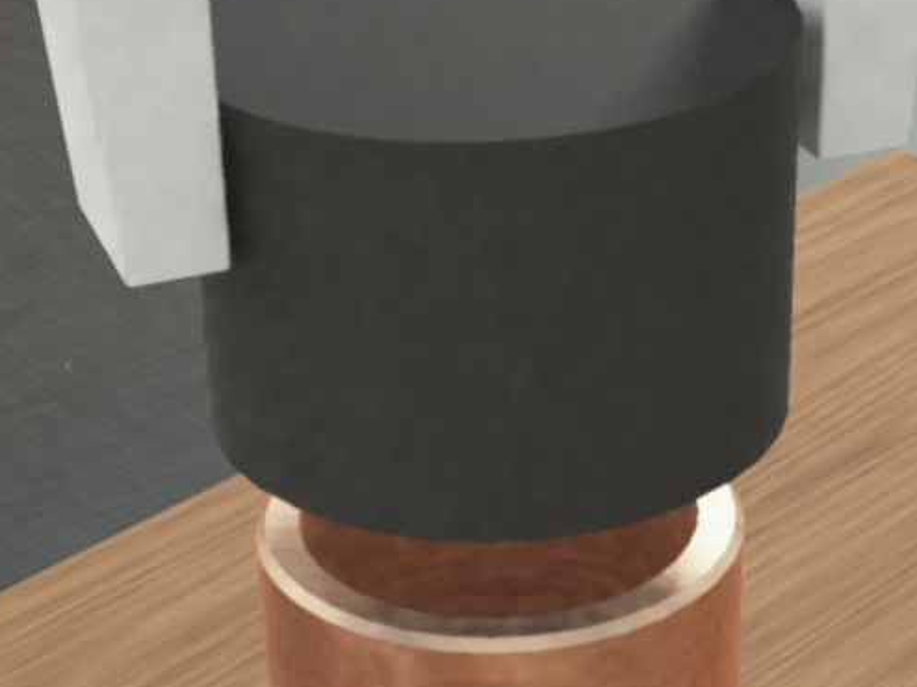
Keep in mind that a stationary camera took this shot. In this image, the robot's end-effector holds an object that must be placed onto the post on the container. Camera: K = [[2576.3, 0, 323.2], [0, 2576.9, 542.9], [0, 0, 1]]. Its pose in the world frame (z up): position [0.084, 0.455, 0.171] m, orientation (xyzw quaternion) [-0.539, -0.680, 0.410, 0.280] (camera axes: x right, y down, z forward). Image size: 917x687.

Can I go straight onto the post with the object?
Yes. It's lined up and straight, so guide it straight on.
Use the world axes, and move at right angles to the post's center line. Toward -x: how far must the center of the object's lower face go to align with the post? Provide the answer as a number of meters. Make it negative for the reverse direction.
-0.0004
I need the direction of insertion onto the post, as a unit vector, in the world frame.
[0.00, 0.00, -1.00]
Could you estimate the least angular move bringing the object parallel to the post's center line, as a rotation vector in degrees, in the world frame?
[0, 0, 0]
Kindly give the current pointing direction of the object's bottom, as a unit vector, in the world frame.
[0.00, 0.00, -1.00]
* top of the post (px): (498, 511)
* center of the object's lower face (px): (497, 398)
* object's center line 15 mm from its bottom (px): (492, 216)
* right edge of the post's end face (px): (733, 504)
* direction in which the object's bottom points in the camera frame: [0.06, 0.86, 0.51]
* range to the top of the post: 20.2 cm
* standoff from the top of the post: 0.0098 m
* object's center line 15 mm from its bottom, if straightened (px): (492, 216)
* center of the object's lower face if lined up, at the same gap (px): (494, 400)
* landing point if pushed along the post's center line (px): (500, 509)
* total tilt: 0°
